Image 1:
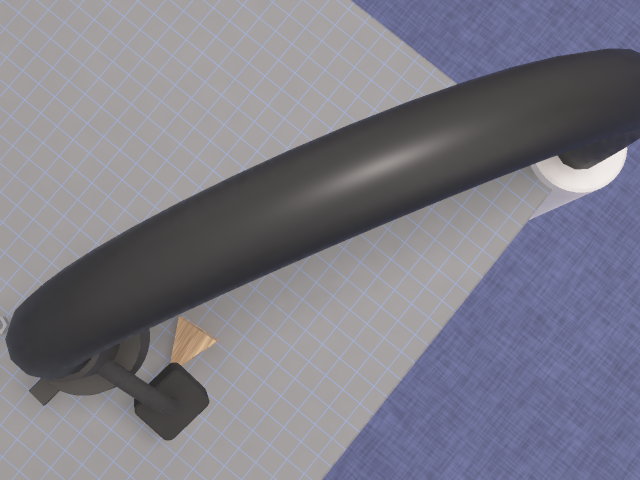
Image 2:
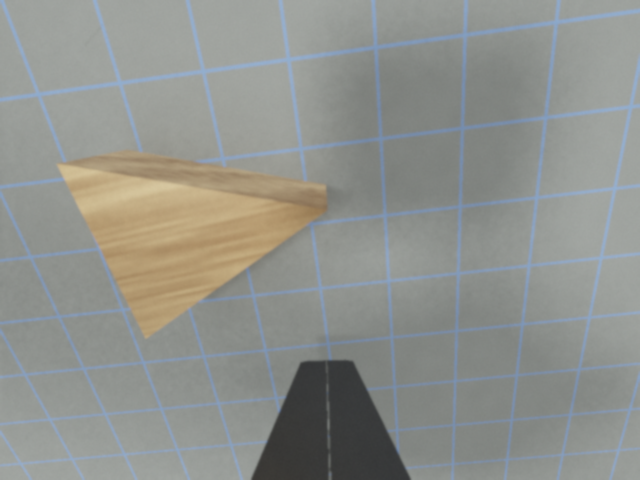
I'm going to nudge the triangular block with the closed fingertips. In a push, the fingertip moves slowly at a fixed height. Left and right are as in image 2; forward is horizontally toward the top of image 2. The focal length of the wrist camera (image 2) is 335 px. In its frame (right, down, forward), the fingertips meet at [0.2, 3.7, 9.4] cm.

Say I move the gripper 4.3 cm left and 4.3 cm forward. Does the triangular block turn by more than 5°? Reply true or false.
true

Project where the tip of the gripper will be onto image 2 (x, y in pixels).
[144, 226]

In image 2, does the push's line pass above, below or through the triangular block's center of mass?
Below it

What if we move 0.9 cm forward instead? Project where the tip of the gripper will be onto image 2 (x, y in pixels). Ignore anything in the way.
[327, 346]
